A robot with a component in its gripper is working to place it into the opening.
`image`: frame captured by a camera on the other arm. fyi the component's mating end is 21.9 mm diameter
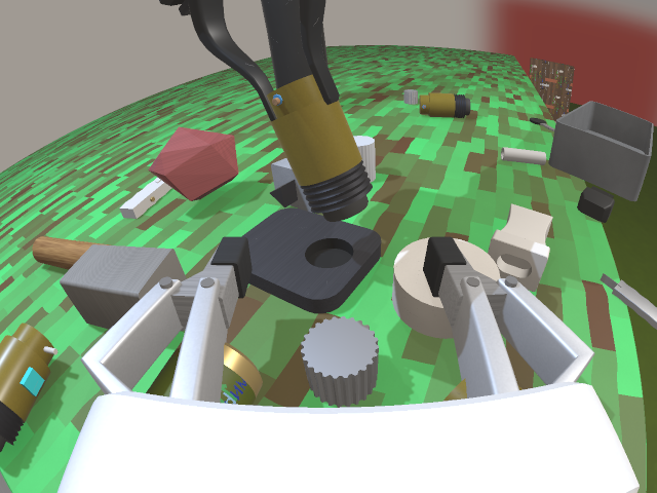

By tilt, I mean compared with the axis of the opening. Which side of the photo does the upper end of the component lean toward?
The left.
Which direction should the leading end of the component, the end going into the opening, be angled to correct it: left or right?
left
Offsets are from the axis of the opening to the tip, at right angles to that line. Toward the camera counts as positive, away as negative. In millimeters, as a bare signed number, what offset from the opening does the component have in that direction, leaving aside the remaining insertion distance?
2.2
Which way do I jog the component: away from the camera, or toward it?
away
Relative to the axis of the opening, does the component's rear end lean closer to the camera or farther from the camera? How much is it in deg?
12 deg farther
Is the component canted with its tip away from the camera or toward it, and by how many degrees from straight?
Tip toward the camera, 12°
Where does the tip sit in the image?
[347, 210]
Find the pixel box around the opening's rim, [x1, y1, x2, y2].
[304, 238, 353, 268]
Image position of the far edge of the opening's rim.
[328, 238]
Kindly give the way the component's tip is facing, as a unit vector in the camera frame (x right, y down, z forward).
[0.38, 0.84, 0.39]
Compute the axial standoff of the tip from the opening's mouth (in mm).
25.1
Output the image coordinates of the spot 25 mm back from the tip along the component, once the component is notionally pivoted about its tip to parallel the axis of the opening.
[343, 160]
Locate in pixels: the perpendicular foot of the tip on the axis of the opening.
[324, 209]
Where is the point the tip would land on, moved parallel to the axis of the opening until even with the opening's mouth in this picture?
[349, 253]
